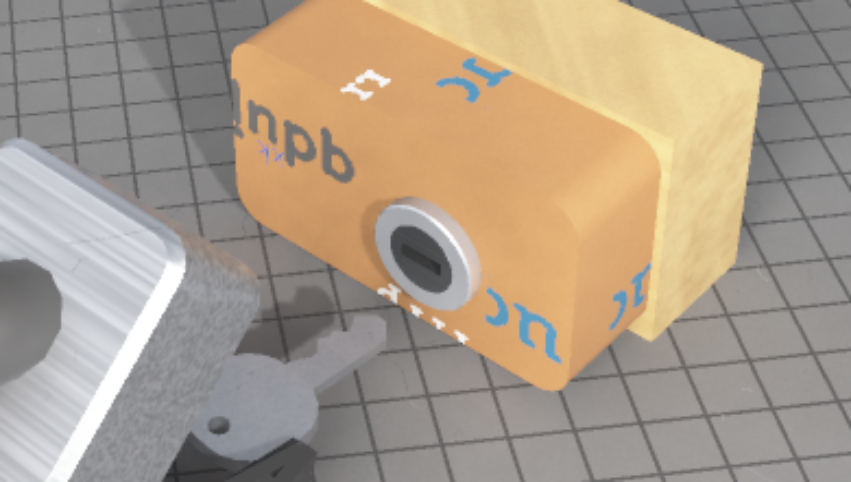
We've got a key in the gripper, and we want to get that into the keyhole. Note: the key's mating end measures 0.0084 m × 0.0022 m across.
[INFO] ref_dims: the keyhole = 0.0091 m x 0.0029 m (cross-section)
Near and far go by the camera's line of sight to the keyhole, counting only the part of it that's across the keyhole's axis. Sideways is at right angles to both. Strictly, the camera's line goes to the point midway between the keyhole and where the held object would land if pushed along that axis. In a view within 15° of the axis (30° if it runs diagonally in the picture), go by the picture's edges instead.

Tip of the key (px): [381, 322]
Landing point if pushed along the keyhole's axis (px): [430, 281]
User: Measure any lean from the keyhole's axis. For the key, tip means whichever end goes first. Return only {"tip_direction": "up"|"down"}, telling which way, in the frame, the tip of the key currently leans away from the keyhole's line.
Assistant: {"tip_direction": "down"}
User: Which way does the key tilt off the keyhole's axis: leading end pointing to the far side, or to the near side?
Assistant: Near side
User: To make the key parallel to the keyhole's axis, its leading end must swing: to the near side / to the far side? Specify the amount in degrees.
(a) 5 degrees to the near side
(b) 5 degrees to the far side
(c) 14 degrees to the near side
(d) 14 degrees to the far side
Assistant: b
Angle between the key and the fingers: 18 degrees
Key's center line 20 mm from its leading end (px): [299, 378]
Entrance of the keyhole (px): [420, 259]
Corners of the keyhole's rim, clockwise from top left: [401, 242], [440, 264], [440, 276], [401, 253]
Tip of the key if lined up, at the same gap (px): [371, 299]
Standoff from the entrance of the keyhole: 14.2 mm
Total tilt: 7 degrees
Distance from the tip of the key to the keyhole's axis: 4.8 mm
